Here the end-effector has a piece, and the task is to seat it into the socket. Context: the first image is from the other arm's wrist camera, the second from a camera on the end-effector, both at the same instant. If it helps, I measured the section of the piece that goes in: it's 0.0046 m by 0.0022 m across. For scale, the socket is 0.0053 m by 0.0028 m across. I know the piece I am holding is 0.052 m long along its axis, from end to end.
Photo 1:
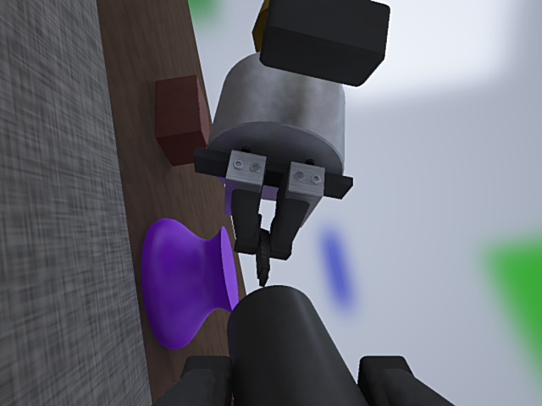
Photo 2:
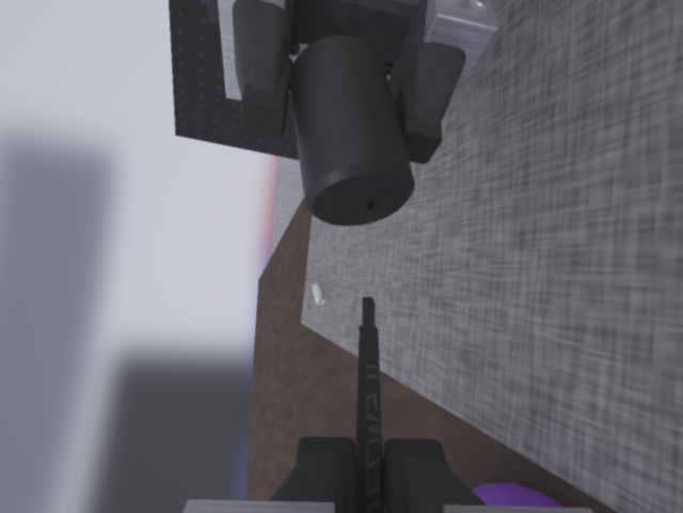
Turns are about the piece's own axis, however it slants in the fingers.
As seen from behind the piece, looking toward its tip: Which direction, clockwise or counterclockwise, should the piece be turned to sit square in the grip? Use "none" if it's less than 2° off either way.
Clockwise

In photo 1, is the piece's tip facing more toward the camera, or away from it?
Toward
